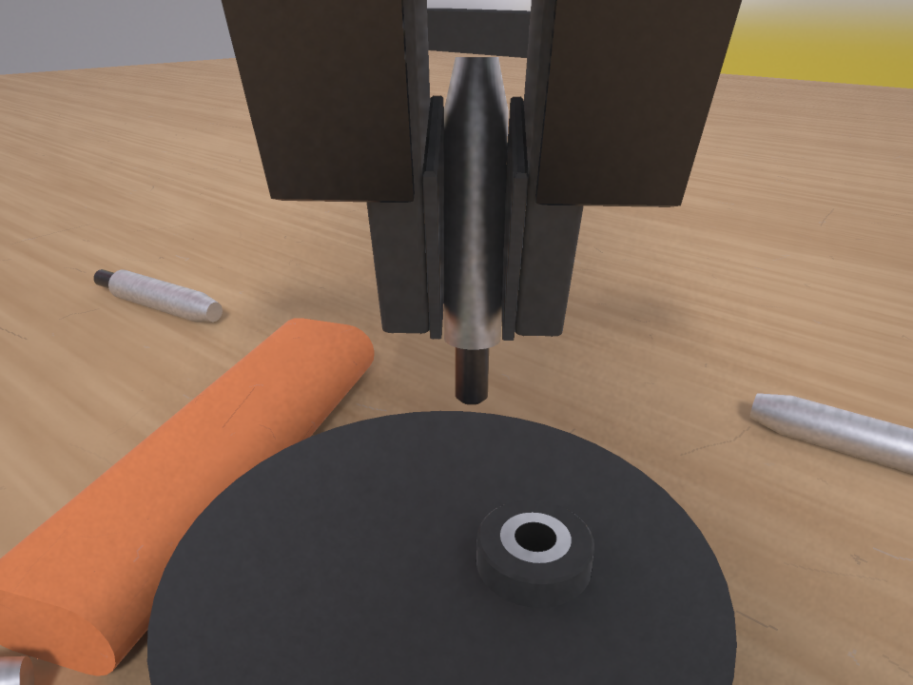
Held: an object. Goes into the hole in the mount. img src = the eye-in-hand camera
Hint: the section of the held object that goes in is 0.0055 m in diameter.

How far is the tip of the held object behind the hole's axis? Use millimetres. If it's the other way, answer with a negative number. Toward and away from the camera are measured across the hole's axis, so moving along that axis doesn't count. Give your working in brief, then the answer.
Leading end at [471, 399], hole at [535, 536]
Gap along the axis ≈ 8.9 mm
Pushed straight in, it lands at [470, 443]
Its miss has a component of 88.3 px away from the viewer
Scale that way ≈ 4.07 px/mm
Offset = 88.3 / 4.07 = 21.7 mm
=> 21.7
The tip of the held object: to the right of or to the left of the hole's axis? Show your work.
Leading end at [471, 399], hole at [535, 536]
Gap along the axis ≈ 8.9 mm
Pushed straight in, it lands at [470, 443]
Its miss has a component of 68.8 px to the left
Scale that way ≈ 6.33 px/mm
Offset = 68.8 / 6.33 = 10.9 mm
=> left
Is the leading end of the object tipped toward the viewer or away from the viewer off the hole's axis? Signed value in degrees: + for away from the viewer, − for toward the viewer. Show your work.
If it were straight, the object would be seen about 58° from end-on
It's seen about 63° from end-on
Its back end leans 63 - 58 = 5° away from the viewer, so its leading end points toward the viewer
=> -5
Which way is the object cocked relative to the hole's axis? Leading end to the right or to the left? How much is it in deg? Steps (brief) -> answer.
Leading end at [471, 399]
50 mm back along its center line: [476, 78]
If it were straight, that would be at [478, 81]
The difference has a component of 3.5 px to the left
At about 7.32 px/mm, that's 3.5 / 7.32 = 0.5 mm
Its back end leans asin(0.5 / 50) = 1° that way, so its leading end points to the right
=> right, 1°
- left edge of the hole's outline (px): [514, 535]
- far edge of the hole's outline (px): [535, 522]
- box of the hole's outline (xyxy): [514, 522, 556, 552]
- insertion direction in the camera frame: [-0.01, 0.89, 0.46]
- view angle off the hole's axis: 47°
